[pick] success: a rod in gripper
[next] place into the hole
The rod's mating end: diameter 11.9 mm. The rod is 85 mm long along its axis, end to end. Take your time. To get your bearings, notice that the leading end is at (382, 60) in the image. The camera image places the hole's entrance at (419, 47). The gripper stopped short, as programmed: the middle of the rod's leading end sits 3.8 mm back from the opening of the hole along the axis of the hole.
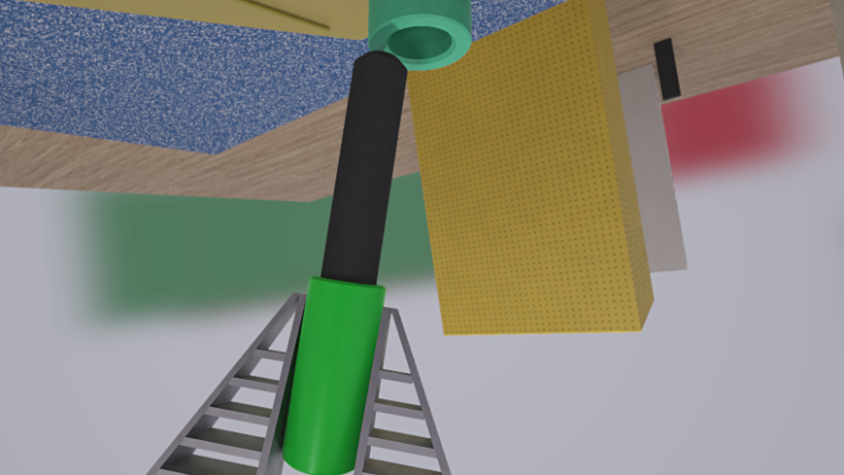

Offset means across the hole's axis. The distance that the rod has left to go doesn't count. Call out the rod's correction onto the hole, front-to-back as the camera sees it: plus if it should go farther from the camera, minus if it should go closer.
+1.7 mm
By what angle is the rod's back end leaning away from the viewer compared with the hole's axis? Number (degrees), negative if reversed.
1
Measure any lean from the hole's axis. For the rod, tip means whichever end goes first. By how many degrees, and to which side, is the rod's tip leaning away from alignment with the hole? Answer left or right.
8 degrees, right
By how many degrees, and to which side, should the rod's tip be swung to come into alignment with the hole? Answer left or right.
8 degrees, left
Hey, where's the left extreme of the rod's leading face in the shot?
(364, 57)
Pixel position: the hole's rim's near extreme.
(421, 28)
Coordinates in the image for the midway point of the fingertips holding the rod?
(346, 301)
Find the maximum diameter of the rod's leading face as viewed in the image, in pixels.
36 px
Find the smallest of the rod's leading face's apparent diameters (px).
17 px
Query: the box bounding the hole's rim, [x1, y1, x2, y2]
[387, 28, 451, 62]
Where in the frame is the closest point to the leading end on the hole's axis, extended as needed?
(419, 63)
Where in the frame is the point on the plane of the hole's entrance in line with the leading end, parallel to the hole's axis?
(382, 43)
